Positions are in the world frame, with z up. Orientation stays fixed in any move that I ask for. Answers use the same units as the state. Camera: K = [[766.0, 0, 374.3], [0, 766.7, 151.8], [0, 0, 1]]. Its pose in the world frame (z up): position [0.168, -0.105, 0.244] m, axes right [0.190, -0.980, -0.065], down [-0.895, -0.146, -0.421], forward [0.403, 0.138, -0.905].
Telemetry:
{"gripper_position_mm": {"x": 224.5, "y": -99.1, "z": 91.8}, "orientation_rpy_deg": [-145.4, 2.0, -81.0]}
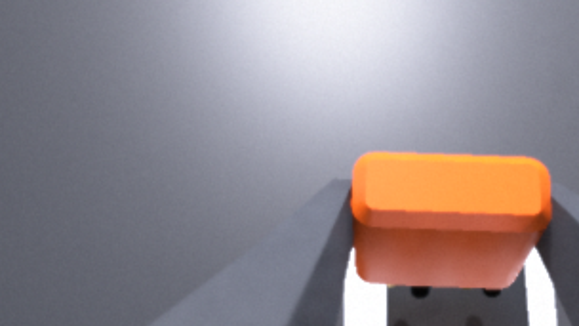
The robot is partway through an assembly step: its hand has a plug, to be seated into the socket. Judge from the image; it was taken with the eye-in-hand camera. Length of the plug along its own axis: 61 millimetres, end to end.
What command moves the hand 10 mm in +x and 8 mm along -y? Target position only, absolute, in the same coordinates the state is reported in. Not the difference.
{"x": 234.5, "y": -107.1, "z": 91.8}

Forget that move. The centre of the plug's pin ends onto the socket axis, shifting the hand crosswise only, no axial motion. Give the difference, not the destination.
{"x": 1.5, "y": -7.0, "z": 0.0}
